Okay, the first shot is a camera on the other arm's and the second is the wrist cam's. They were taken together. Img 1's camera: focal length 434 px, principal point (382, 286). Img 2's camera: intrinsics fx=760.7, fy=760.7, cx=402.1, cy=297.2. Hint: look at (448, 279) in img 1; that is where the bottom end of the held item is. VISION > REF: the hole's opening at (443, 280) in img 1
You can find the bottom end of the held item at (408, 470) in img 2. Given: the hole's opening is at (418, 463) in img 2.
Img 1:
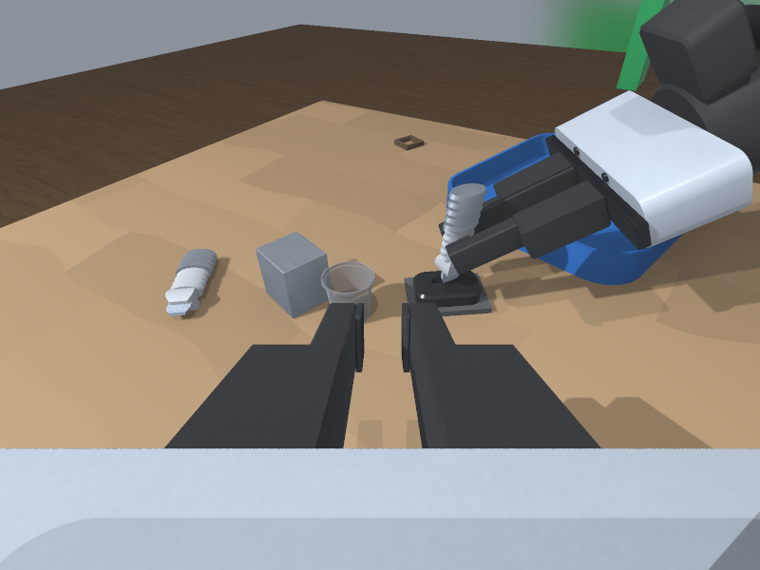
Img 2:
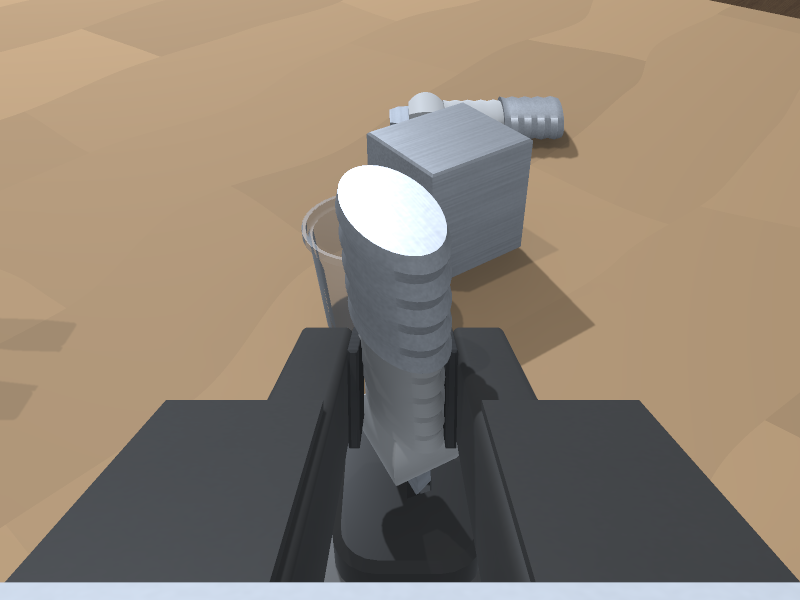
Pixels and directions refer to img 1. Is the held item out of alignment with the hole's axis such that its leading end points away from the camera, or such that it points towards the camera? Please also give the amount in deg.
Away, 1.3°

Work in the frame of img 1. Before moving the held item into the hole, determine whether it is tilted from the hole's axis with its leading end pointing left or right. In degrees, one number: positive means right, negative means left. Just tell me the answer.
-5.8

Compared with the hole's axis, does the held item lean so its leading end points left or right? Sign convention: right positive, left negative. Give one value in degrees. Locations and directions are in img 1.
-5.8

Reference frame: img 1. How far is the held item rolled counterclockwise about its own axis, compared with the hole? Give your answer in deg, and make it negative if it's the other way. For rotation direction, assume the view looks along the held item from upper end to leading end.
27.2

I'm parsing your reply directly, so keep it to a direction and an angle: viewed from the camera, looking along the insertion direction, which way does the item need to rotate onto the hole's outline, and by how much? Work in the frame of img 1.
clockwise 27.2°

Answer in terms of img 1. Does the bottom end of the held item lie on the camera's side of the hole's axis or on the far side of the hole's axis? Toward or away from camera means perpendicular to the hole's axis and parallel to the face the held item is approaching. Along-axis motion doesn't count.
Camera's side

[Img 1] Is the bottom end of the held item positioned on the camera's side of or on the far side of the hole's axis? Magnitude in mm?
Camera's side, 1.2 mm
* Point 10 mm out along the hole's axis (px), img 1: (444, 267)
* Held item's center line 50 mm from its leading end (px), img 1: (464, 210)
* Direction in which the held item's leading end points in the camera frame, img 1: [-0.07, 0.75, 0.66]
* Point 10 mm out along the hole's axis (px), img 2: (419, 429)
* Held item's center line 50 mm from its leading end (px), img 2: (395, 278)
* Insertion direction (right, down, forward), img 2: [0.00, 0.78, 0.62]
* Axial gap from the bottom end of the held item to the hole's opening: 1.9 mm
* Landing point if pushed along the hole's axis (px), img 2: (408, 476)
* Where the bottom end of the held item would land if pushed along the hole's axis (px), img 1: (448, 281)
